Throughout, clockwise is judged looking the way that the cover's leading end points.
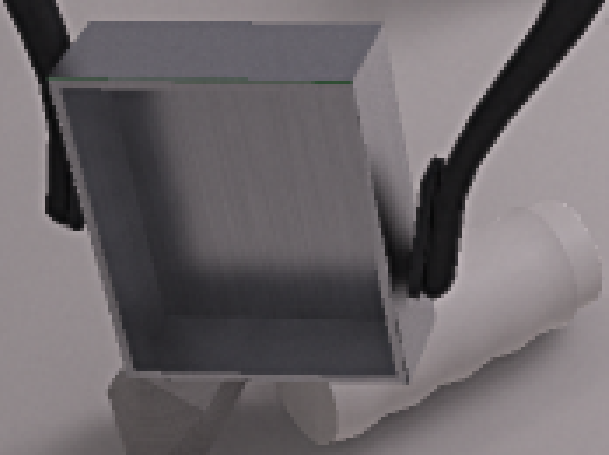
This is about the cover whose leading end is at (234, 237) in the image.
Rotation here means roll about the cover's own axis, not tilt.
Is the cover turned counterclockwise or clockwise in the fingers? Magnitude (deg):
Clockwise, 13°
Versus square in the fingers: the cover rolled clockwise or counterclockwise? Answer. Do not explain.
Clockwise
